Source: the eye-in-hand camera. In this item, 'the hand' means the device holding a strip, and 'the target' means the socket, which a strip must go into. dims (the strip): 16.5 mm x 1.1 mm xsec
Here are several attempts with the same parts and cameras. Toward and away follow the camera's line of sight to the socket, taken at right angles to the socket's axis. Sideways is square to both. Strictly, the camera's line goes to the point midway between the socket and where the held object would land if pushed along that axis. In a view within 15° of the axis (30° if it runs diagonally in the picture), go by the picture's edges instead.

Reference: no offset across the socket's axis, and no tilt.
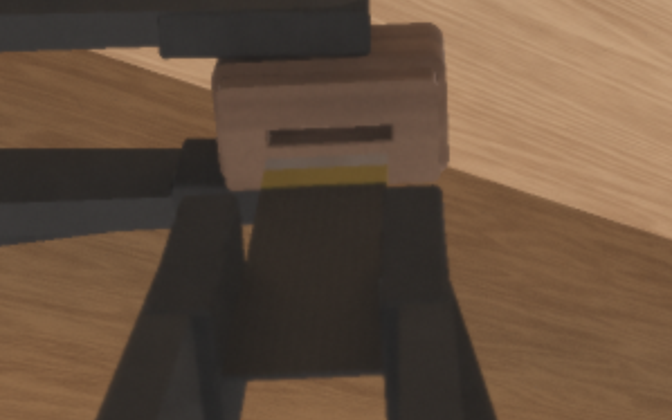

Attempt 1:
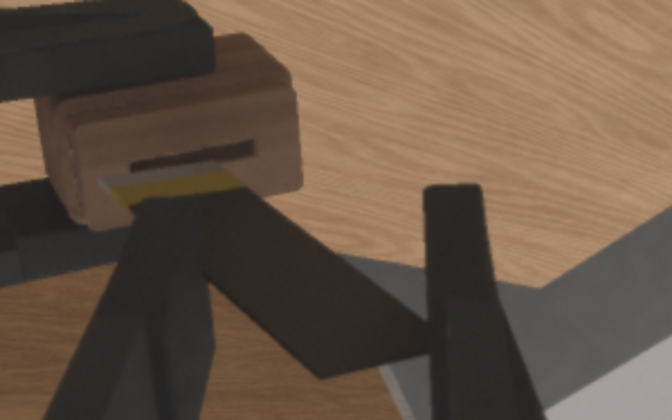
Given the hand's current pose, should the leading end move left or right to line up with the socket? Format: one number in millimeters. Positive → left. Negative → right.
-5.9
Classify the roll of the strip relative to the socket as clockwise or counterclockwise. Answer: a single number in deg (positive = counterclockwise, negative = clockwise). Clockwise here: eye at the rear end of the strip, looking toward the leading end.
-6
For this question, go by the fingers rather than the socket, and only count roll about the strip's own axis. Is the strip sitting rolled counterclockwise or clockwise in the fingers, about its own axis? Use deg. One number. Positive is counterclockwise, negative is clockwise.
-7
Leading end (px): x=157, y=172
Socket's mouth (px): x=193, y=159
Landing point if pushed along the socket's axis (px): x=151, y=164
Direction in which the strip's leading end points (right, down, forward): [-0.53, -0.39, 0.76]
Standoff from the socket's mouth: 3.3 mm

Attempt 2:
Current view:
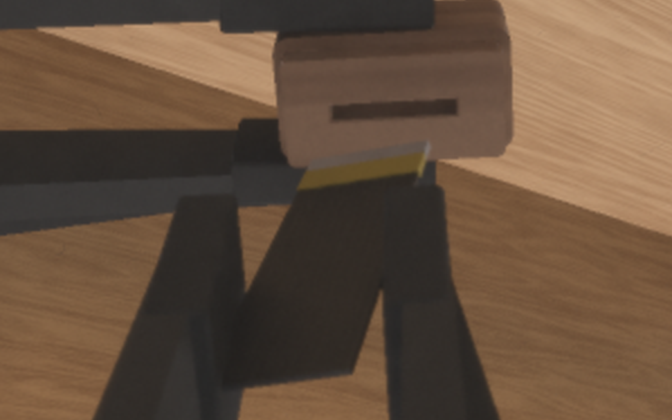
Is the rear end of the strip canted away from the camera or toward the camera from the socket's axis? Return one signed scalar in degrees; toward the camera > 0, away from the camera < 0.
-3
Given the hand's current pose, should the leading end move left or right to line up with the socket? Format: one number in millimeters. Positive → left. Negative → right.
-3.0
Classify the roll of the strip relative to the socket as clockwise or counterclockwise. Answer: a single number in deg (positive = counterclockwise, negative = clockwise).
10
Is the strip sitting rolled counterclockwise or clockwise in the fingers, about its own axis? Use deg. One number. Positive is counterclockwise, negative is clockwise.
11
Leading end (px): x=370, y=153
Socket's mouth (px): x=394, y=110
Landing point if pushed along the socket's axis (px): x=371, y=133
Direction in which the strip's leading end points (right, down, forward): [0.14, -0.47, 0.87]
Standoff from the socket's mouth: 8.0 mm

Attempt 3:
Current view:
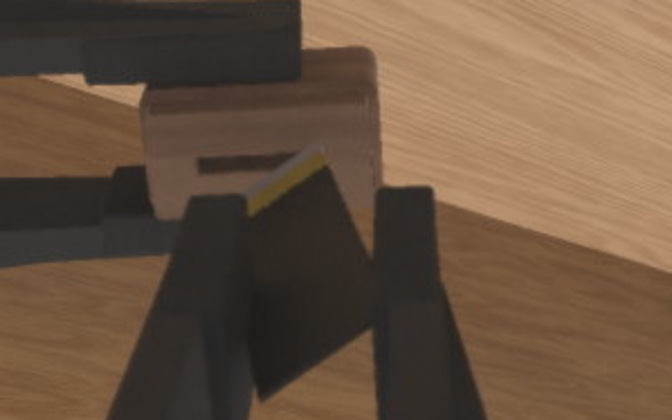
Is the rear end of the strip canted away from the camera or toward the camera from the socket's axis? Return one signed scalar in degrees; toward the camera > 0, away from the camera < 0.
5
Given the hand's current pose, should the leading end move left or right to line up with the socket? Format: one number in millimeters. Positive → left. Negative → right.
1.6
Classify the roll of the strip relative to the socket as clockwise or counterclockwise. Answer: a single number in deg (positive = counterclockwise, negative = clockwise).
30
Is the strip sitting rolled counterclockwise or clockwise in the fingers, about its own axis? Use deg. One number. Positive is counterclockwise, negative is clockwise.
31
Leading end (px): x=270, y=178
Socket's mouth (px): x=260, y=162
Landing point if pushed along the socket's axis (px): x=271, y=168
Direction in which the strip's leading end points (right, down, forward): [-0.18, -0.37, 0.91]
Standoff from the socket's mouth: 3.9 mm

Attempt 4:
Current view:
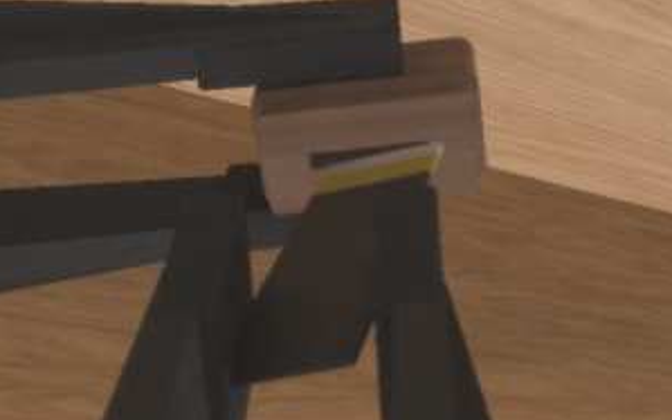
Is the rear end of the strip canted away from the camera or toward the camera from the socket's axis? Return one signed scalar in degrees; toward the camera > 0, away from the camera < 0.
-1
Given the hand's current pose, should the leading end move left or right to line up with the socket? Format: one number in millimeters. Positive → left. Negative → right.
2.2
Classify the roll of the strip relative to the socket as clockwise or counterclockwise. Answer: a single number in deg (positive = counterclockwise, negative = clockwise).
10
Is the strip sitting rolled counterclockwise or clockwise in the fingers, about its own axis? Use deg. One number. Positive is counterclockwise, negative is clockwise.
14
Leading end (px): x=385, y=157
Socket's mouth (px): x=369, y=155
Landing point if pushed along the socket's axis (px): x=385, y=124
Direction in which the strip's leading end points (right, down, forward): [0.17, -0.45, 0.88]
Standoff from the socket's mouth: 13.1 mm

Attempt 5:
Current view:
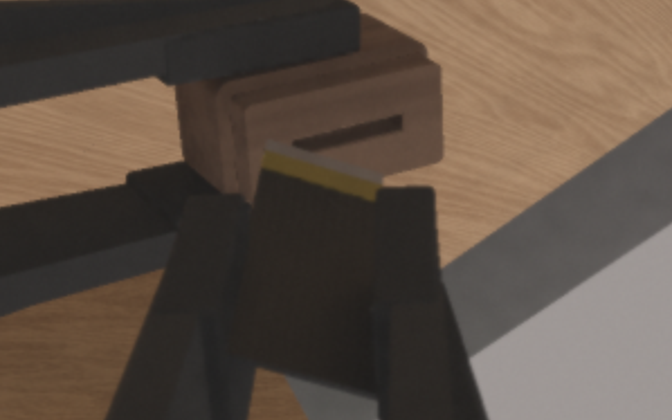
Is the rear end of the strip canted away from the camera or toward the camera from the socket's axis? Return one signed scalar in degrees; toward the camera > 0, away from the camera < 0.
23
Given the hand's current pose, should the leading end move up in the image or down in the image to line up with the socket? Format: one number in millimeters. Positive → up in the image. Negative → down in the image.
4.7
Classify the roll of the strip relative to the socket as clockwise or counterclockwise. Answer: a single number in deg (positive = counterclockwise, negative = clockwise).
-21
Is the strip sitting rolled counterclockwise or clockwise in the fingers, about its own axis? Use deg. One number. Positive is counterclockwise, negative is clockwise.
-21
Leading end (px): x=324, y=160
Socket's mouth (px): x=348, y=135
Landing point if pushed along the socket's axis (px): x=304, y=145
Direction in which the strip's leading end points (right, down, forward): [-0.01, -0.45, 0.90]
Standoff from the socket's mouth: 6.1 mm

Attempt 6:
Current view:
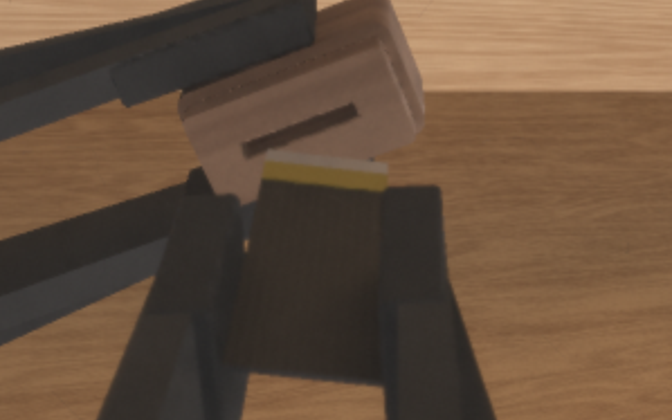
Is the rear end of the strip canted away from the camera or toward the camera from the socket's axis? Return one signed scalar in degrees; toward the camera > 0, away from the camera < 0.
2
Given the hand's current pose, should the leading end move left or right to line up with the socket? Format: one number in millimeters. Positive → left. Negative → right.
4.3
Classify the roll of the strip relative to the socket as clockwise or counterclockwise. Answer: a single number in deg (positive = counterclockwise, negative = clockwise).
-28
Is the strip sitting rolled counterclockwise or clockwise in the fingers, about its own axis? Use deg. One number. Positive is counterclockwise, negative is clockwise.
-10
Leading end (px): x=327, y=160
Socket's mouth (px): x=299, y=130
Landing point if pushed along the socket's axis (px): x=330, y=122
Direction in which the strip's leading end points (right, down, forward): [-0.01, -0.45, 0.90]
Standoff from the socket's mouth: 13.7 mm

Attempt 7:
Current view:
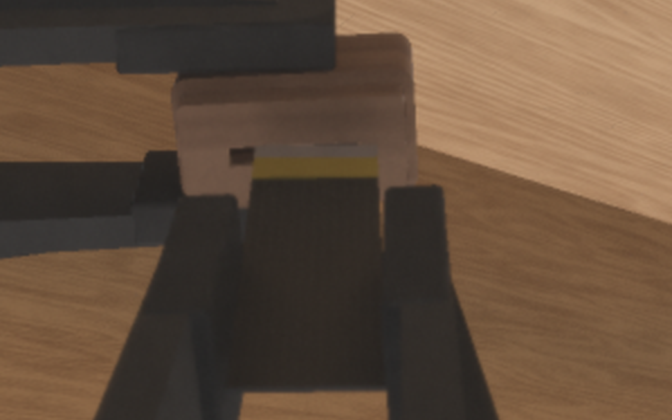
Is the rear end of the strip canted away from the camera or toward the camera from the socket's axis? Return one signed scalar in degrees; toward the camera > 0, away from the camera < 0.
-2
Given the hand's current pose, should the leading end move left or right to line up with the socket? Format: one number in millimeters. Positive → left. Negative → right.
3.0
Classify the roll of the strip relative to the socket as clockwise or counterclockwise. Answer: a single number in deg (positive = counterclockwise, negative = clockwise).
-3
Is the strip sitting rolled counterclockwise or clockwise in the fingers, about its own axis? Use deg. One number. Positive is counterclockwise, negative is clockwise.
-3
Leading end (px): x=316, y=148
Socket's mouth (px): x=294, y=154
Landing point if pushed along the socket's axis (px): x=316, y=144
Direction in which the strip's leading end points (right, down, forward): [-0.04, -0.49, 0.87]
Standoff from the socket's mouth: 1.6 mm
